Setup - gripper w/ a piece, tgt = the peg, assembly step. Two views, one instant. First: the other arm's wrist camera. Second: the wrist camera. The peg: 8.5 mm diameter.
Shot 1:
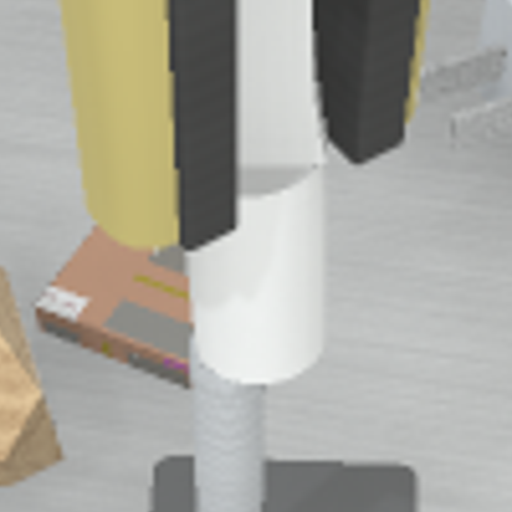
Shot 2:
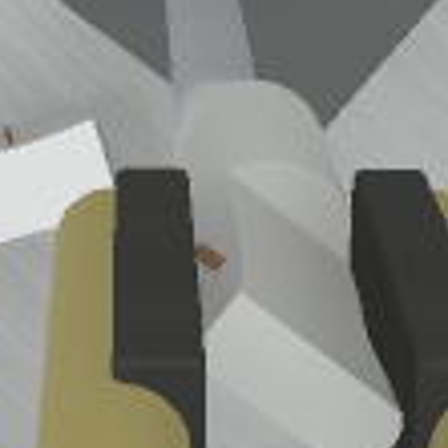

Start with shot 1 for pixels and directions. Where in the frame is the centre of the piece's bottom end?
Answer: (260, 338)
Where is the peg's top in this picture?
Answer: (227, 344)
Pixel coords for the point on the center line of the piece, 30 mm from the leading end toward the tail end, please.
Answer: (246, 88)
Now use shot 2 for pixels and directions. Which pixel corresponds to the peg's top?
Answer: (220, 122)
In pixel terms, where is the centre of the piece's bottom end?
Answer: (249, 151)
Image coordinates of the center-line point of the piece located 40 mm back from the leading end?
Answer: (288, 333)
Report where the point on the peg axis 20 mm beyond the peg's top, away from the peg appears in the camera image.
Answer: (234, 213)
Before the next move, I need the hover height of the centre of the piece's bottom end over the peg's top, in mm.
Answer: 1.4 mm
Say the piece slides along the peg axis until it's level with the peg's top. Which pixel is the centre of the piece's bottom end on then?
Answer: (248, 145)
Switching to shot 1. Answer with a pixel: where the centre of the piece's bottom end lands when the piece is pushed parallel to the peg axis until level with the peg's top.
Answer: (260, 347)
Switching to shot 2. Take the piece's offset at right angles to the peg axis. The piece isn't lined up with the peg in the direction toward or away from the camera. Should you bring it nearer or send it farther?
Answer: Nearer
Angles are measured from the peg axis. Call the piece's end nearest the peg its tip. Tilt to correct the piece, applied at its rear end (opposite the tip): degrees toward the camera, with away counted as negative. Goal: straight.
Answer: -5°
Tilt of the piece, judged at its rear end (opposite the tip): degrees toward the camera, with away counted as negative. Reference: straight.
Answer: 5°
